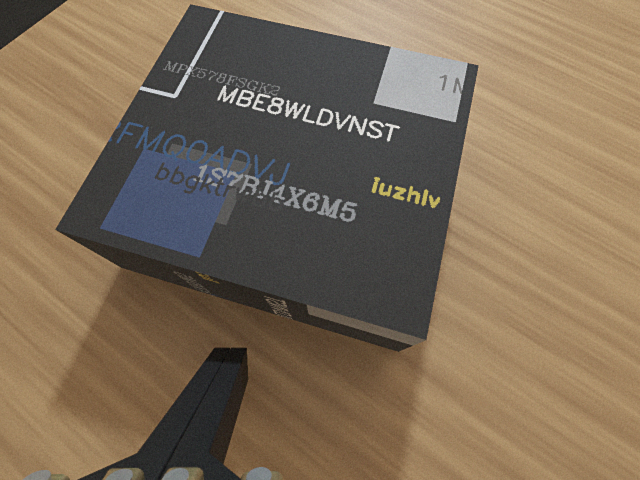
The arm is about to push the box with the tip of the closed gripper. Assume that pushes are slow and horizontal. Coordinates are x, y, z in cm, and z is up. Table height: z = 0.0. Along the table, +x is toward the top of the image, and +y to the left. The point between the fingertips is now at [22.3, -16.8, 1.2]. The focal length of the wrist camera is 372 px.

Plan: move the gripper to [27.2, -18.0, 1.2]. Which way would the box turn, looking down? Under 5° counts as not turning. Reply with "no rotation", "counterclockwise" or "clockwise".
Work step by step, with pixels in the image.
The push goes from [231, 364] to [273, 235].
In the image, it goes mostly up.
The center of mass is at [290, 171]. Projected to the push's height, it's at [292, 182].
The push's line passes through the center of mass.
Pushing up, through the center of mass, slides it with almost no turn.
Answer: no rotation

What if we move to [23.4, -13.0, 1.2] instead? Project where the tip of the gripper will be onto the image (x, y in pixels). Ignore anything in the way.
[130, 333]
